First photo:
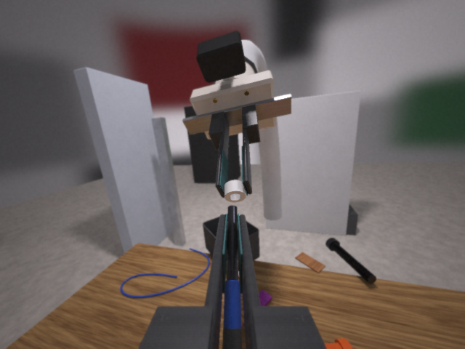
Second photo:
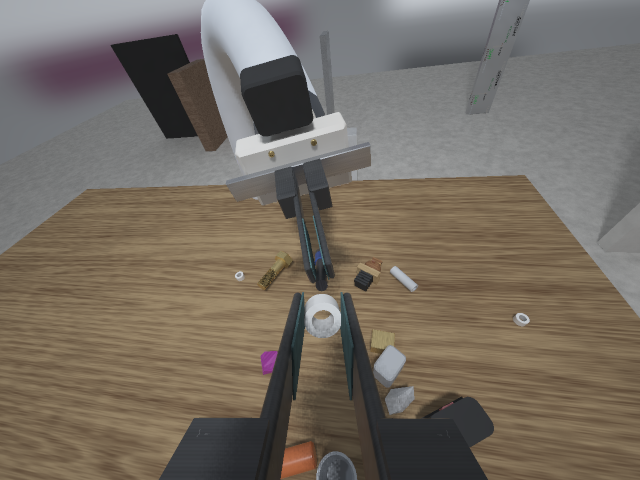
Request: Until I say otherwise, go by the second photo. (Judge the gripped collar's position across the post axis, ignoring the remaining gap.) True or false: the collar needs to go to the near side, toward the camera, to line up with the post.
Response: True
